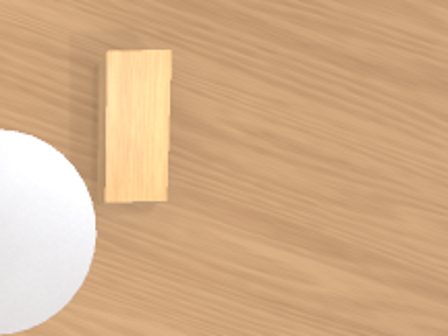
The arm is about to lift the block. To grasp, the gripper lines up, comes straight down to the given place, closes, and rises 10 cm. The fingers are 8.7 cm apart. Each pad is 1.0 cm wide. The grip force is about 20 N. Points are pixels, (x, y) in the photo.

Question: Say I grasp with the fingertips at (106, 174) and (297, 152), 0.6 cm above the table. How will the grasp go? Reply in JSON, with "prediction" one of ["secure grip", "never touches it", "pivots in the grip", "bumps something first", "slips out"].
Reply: {"prediction": "bumps something first"}
